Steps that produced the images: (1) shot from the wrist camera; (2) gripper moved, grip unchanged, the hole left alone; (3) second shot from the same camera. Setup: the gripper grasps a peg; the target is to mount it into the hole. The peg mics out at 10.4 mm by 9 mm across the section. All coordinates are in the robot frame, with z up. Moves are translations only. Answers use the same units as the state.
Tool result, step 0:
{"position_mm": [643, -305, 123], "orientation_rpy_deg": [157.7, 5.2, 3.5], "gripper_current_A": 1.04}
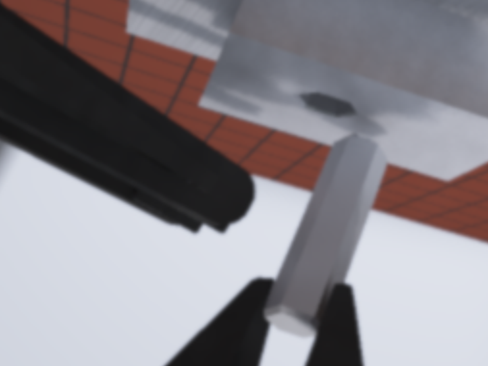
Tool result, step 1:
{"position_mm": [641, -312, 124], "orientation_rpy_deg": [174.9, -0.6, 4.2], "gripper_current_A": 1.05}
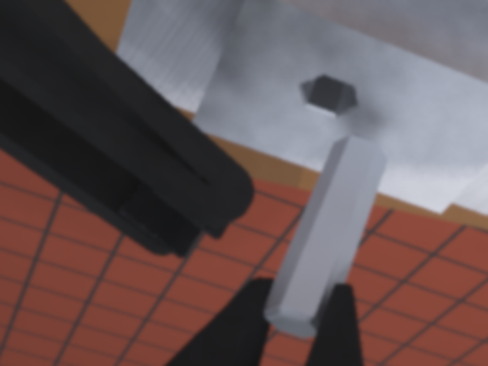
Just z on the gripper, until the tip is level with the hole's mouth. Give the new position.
[641, -312, 121]
